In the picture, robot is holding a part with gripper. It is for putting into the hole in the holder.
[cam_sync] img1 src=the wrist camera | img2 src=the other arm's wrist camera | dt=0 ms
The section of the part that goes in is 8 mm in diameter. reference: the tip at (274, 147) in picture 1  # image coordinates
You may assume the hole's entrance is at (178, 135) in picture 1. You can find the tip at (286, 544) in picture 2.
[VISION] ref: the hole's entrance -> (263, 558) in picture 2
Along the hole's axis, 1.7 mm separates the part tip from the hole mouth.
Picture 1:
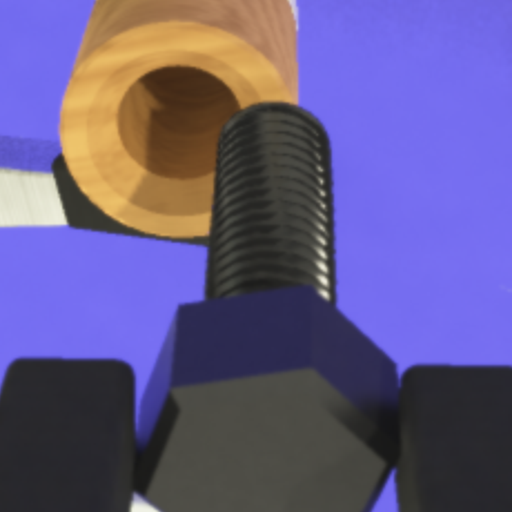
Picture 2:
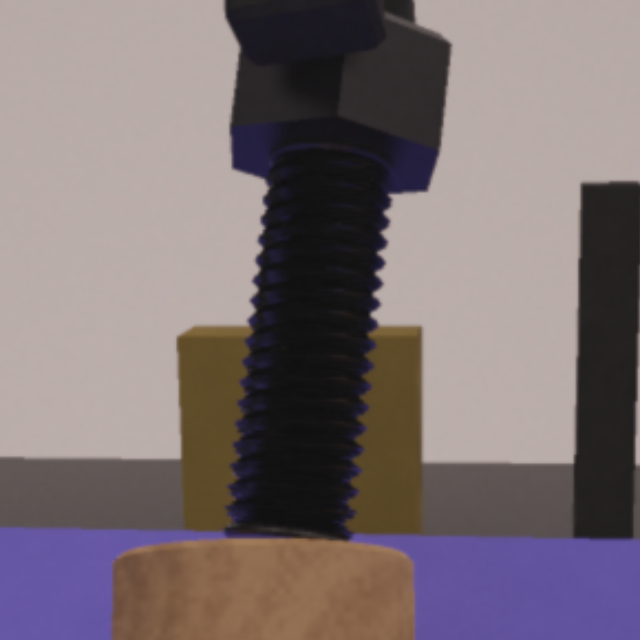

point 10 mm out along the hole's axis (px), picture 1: (168, 203)
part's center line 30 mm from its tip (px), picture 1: (265, 464)
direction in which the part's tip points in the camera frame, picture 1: [0.00, -0.51, 0.86]
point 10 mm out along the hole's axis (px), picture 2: (263, 380)
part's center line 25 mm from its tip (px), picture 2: (334, 140)
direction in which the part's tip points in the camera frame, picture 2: [-0.12, 0.98, -0.13]
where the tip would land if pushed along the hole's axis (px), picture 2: (286, 572)
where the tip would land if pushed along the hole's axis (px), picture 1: (274, 136)
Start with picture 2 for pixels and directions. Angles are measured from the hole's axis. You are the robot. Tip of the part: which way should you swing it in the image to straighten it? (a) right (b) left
a
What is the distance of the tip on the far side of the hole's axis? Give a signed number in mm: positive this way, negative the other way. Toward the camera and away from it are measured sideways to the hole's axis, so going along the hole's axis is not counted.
6
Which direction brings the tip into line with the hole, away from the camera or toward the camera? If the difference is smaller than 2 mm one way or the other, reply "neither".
toward
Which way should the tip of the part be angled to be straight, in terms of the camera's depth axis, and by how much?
Toward the camera, 1.6°
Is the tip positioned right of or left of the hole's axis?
right
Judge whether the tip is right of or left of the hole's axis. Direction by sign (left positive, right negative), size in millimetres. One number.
-1
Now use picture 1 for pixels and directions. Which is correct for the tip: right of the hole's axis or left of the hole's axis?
right
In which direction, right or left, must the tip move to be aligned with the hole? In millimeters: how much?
left, 7 mm
